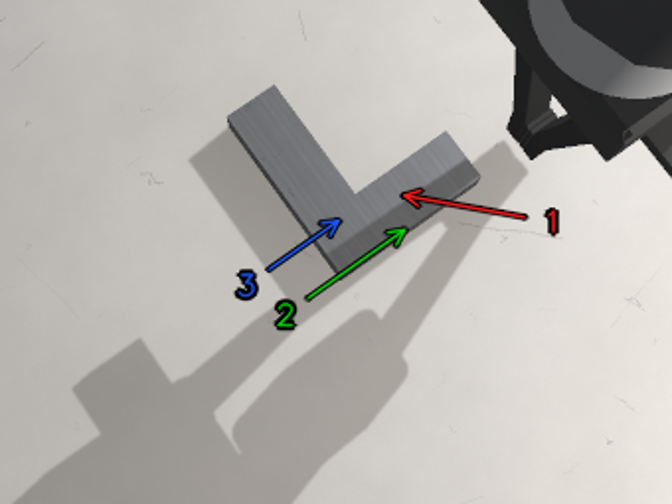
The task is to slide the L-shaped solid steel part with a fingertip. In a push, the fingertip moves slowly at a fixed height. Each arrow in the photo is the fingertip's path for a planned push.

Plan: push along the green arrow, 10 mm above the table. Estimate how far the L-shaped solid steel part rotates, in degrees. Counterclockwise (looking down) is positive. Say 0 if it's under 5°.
37

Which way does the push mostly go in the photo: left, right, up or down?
right
